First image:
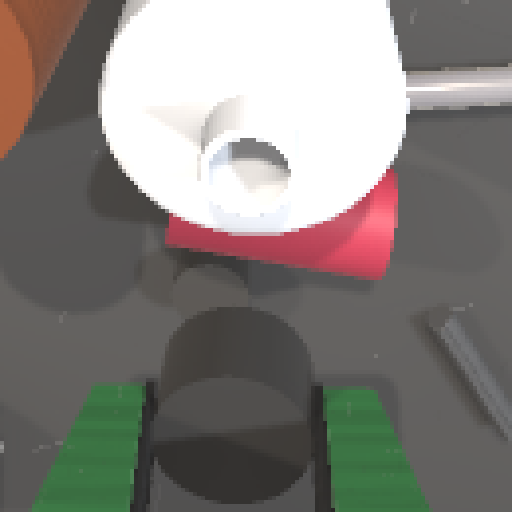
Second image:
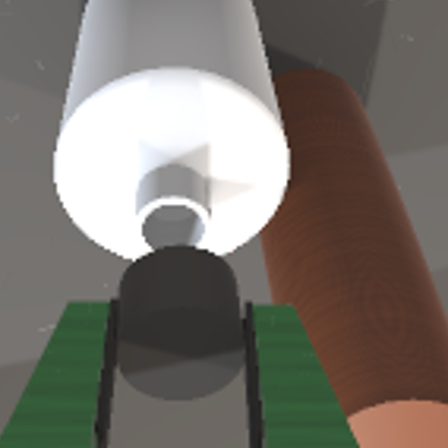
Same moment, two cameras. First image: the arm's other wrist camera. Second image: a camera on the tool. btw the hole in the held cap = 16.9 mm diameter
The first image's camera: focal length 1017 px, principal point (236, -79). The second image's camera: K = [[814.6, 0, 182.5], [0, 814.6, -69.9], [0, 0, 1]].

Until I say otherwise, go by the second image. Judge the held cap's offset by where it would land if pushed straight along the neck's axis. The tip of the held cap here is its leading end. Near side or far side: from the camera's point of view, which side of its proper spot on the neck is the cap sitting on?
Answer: Near side
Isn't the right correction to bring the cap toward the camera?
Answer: No
